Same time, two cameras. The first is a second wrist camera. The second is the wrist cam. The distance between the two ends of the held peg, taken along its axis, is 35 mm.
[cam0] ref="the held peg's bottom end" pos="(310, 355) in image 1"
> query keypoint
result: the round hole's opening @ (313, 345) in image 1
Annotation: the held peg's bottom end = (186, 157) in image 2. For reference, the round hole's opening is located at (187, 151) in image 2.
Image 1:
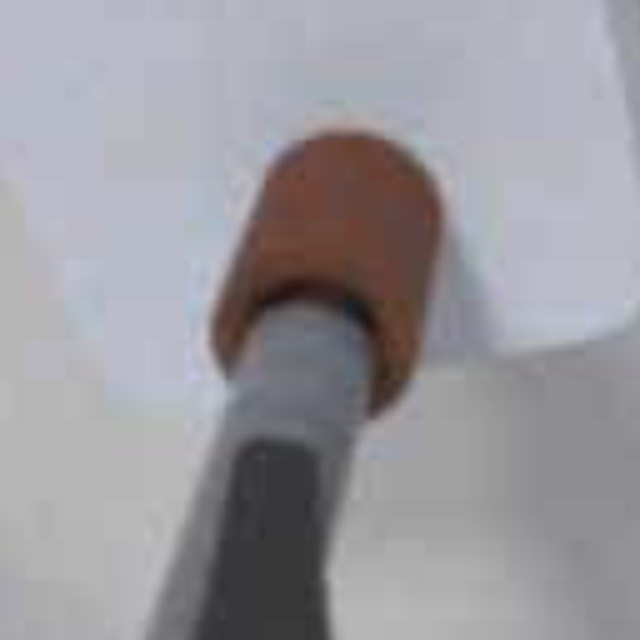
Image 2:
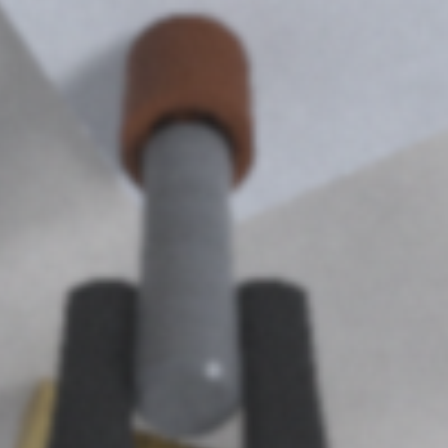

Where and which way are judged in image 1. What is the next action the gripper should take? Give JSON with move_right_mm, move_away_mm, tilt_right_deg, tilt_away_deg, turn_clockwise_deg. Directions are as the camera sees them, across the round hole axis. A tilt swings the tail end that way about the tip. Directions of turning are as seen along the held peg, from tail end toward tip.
{"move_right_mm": 0.0, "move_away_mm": -0.1, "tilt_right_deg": 0, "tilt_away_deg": 0, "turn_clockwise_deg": 0}
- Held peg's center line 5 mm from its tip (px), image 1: (297, 402)
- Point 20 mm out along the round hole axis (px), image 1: (253, 550)
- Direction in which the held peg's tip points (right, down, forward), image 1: [0.17, -0.66, 0.73]
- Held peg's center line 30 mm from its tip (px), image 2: (186, 363)
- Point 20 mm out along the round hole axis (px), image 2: (187, 277)
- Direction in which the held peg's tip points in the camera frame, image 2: [0.00, -0.53, 0.85]
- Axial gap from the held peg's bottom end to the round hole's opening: 1.1 mm
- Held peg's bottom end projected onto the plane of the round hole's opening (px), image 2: (186, 151)
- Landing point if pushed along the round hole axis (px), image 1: (313, 346)
